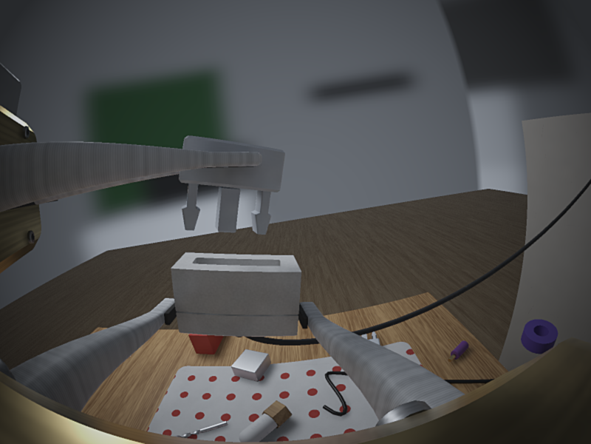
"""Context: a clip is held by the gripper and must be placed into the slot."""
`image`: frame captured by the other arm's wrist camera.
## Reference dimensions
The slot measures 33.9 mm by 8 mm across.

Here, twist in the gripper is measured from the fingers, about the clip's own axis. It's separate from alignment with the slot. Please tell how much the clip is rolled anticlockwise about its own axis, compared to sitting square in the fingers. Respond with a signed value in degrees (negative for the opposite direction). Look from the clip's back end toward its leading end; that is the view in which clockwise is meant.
-11
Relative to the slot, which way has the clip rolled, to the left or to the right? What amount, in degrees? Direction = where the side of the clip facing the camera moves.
right, 17°
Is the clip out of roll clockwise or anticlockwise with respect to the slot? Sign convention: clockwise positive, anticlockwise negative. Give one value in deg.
-17
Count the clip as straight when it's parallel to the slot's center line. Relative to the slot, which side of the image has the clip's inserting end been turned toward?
Left
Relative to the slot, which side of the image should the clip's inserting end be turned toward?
Right
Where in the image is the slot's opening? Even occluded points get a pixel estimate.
(237, 261)
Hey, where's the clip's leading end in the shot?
(225, 230)
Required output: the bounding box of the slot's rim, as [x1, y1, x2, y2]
[191, 257, 282, 266]
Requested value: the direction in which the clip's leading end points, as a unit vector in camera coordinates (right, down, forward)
[-0.14, 0.98, 0.13]
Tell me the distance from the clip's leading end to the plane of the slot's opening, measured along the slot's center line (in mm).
12.1 mm
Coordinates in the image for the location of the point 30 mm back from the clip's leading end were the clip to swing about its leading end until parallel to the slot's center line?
(227, 148)
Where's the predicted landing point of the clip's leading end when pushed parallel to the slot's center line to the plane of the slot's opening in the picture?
(225, 261)
